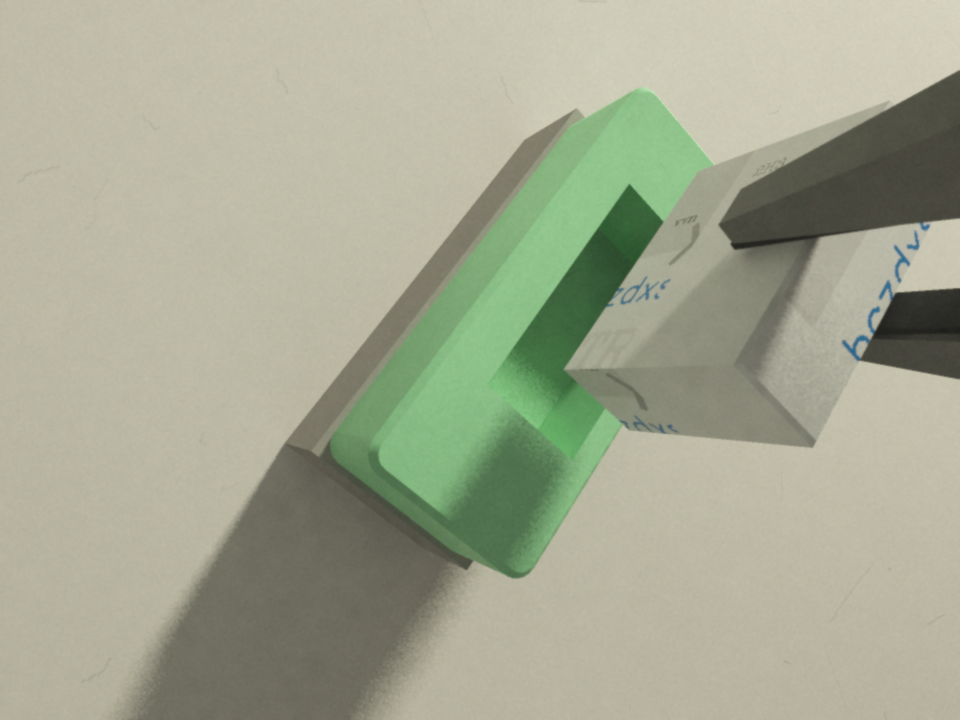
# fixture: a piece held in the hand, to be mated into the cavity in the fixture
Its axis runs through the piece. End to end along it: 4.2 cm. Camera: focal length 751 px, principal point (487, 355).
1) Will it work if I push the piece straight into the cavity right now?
Yes. It's lined up and straight, so push it straight in.
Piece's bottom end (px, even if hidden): (662, 296)
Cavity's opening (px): (601, 317)
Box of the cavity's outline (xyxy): [487, 183, 699, 460]
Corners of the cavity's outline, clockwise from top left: (629, 183), (699, 260), (572, 460), (487, 384)
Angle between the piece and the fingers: 5 degrees
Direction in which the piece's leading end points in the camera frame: [-0.43, 0.03, 0.90]
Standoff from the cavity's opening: 2.24 cm
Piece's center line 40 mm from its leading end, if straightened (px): (850, 265)
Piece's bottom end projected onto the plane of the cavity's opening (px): (593, 308)
